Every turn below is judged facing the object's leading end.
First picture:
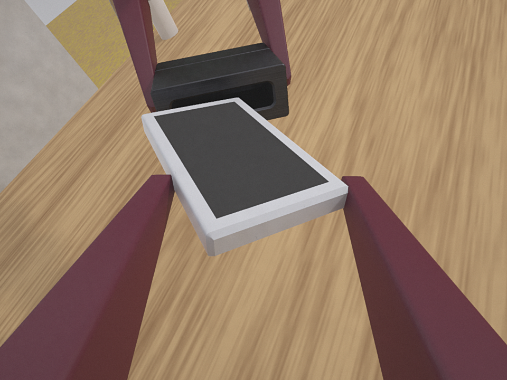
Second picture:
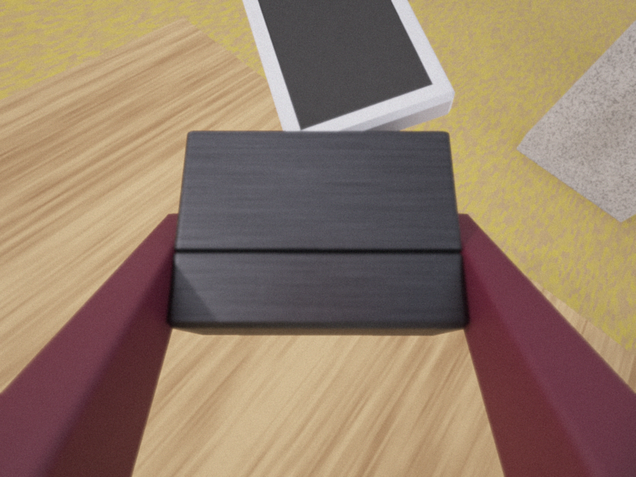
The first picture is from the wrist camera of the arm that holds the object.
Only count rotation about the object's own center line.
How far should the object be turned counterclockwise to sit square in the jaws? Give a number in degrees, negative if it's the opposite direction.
-1
